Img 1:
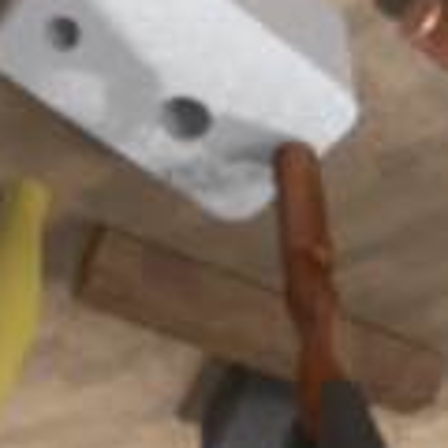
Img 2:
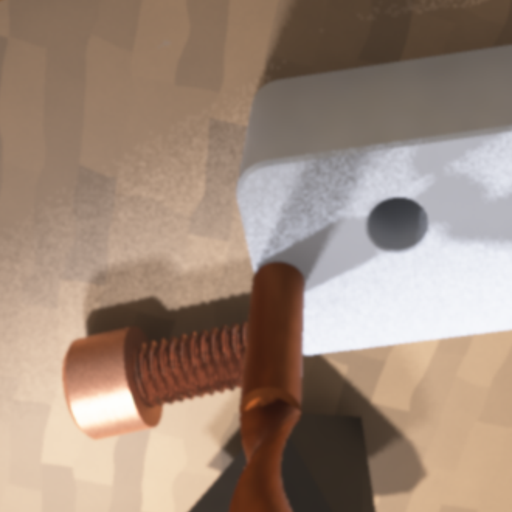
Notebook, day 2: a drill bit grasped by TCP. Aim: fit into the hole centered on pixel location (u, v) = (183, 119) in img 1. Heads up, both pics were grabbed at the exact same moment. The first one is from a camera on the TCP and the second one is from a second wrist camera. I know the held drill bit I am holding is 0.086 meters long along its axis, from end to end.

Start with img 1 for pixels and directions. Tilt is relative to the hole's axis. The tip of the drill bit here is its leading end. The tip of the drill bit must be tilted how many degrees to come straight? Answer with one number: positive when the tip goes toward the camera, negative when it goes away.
+3°
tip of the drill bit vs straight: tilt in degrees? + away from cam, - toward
+3°
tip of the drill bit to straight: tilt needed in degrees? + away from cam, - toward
-3°
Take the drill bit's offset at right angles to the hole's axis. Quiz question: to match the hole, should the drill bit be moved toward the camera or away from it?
Toward it
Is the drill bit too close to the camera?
No.
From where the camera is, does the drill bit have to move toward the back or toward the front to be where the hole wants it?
front
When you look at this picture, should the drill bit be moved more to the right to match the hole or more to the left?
left
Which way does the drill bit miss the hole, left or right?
right
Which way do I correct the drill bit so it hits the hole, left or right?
left
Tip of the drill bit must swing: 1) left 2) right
2
